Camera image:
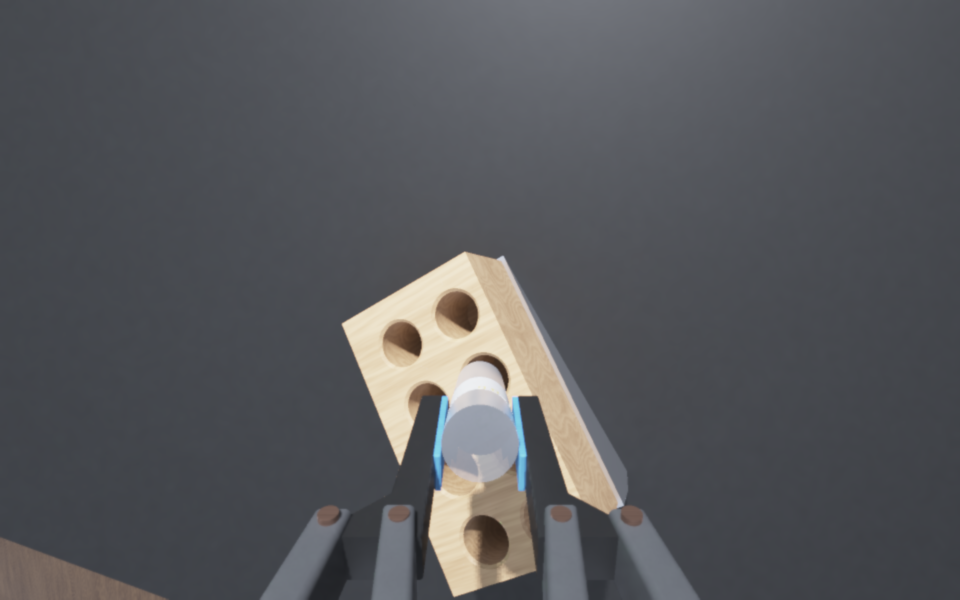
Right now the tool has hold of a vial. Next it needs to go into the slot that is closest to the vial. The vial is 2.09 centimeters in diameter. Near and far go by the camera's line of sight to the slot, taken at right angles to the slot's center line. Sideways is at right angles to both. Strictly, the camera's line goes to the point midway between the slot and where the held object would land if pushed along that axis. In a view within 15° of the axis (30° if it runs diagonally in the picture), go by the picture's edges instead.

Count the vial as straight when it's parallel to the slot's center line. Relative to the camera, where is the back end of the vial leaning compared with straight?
Toward the camera
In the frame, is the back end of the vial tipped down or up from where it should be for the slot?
down
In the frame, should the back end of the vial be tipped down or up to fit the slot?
up
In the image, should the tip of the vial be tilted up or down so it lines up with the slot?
down
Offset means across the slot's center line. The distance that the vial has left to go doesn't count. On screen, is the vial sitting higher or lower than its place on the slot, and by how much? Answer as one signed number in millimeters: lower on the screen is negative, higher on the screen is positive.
-1.1 mm
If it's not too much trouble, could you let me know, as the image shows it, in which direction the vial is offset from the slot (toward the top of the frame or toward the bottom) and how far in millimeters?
Toward the bottom of the frame, 1.1 mm
